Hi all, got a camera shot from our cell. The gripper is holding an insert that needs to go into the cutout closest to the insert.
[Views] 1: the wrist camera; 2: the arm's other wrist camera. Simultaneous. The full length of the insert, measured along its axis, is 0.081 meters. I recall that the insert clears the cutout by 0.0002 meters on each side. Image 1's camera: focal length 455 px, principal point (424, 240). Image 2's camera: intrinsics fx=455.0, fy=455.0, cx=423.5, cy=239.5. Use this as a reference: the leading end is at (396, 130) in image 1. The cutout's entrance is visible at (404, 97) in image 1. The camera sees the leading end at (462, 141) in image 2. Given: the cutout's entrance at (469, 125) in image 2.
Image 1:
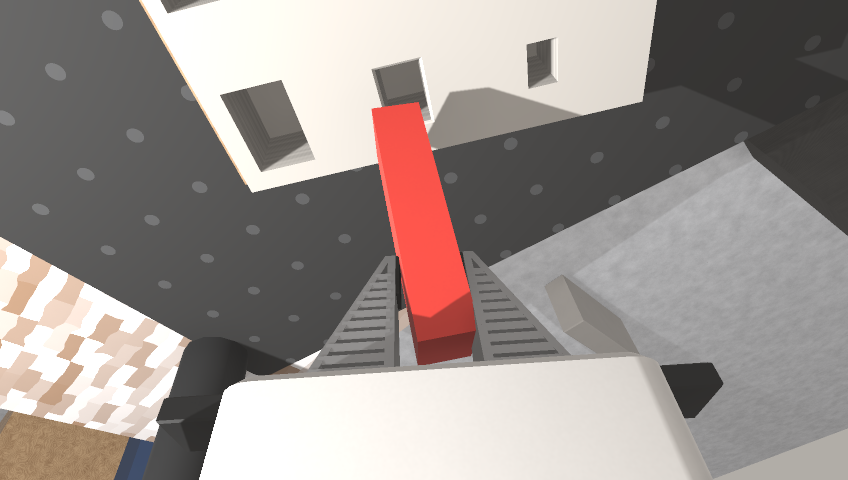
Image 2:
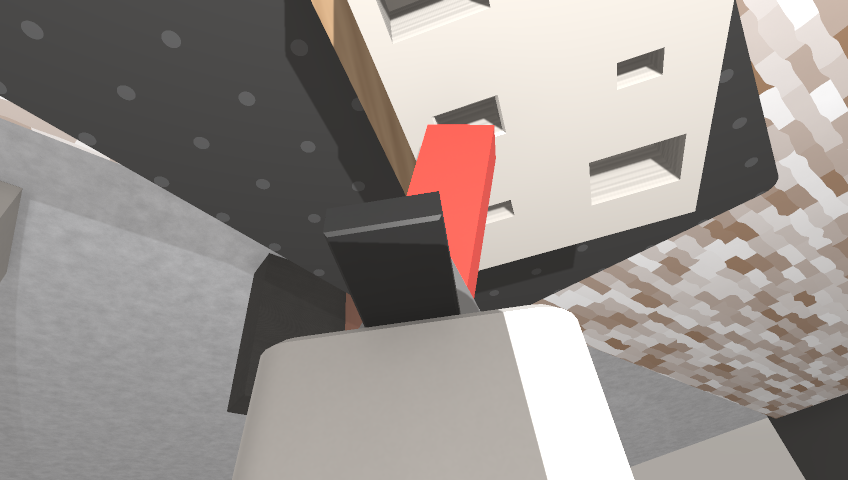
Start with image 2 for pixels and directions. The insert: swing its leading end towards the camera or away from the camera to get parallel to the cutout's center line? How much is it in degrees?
Away, 2°
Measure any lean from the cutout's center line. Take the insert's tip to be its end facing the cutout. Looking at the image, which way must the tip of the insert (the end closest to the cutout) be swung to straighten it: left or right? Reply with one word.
left
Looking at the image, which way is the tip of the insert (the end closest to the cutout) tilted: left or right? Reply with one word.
right
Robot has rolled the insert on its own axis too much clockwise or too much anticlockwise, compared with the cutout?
clockwise
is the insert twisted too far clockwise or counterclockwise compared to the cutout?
clockwise
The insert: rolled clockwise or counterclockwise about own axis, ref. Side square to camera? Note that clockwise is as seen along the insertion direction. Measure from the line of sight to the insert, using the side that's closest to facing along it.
Counterclockwise
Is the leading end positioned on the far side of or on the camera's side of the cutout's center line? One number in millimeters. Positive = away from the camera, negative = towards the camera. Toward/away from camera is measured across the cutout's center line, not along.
-5
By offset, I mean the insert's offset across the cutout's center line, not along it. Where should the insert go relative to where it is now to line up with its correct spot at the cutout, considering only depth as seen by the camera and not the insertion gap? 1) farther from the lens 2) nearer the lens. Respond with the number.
1
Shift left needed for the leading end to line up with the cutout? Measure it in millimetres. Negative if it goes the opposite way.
-4
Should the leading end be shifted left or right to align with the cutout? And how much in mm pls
Right, 4 mm
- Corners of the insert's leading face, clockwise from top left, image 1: (371, 108), (418, 102), (418, 149), (377, 155)
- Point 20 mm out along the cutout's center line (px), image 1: (409, 122)
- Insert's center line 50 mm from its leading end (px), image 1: (424, 251)
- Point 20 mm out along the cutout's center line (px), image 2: (478, 156)
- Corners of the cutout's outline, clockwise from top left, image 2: (434, 118), (495, 97), (503, 132), (446, 150)
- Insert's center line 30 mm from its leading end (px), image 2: (448, 204)
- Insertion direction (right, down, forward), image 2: [-0.10, -0.73, 0.67]
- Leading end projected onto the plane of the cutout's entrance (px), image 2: (456, 118)
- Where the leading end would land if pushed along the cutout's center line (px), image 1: (393, 110)
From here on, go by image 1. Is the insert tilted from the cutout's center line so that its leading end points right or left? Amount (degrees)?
Left, 3°
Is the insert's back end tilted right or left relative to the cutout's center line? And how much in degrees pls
Right, 3°
